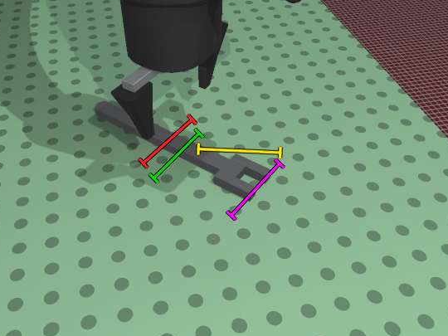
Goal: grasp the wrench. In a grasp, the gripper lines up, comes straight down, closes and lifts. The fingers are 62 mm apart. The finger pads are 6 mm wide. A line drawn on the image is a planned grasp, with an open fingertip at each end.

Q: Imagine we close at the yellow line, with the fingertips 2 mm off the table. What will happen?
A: A finger hits the wrench on the way in.
